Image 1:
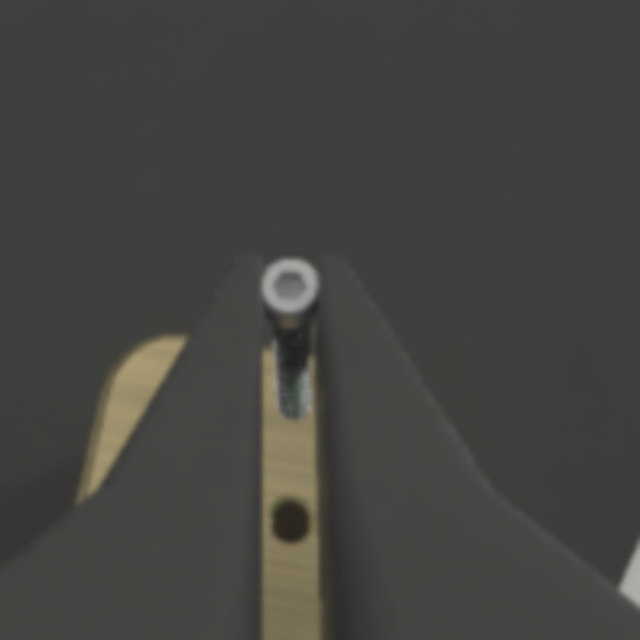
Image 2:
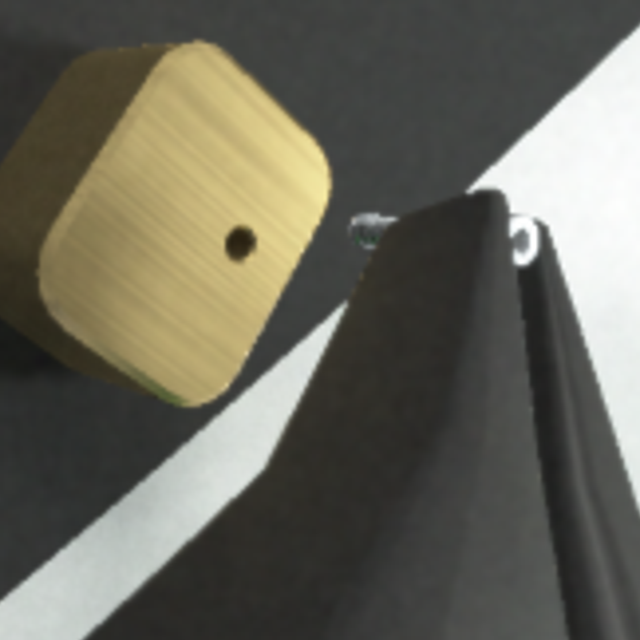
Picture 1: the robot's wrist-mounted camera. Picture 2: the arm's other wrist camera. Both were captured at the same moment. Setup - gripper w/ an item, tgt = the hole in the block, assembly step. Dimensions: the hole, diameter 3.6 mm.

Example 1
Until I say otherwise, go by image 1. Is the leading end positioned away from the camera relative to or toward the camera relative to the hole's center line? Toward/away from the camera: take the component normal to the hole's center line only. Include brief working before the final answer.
Image 1: leading end at [293, 403], hole at [290, 520]
Image 2: leading end at [359, 230], hole at [240, 244]
Let g be the gap along the axis, d the offset away from image 1's camera, and s the offset to the right in image 1
s ≈ 0.0 mm
In image 1 it looks 8.8 mm out along the axis: 0.34 g + 0.94 d = 8.8
In image 2 it looks 11.3 mm out along the axis: 0.6 g + 0.28 d + 0.75 s = 11.3
Solving: g = 17.4 mm, d = 3.1 mm
Answer: away

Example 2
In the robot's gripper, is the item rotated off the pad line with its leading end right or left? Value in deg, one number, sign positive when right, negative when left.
2

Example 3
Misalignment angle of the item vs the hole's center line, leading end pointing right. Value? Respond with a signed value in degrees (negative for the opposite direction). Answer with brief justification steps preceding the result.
Leading end at [293, 403]
20 mm back along its center line: [289, 291]
If it were straight, that would be at [296, 291]
The difference has a component of 6.5 px left
At about 13.13 px/mm, that's 6.5 / 13.13 = 0.5 mm
Its rear end leans asin(0.5 / 20) = 1° that way, so its leading end points right
Answer: 1

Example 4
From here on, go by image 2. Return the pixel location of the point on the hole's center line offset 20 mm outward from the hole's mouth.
[368, 260]

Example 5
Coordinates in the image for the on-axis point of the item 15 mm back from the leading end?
[471, 237]

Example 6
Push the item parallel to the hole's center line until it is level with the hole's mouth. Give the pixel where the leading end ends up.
[252, 219]

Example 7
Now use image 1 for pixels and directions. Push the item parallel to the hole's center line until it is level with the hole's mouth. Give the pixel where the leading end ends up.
[291, 484]

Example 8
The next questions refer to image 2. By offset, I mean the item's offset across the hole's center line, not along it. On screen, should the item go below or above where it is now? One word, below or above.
below

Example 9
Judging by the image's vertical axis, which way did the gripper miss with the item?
Up
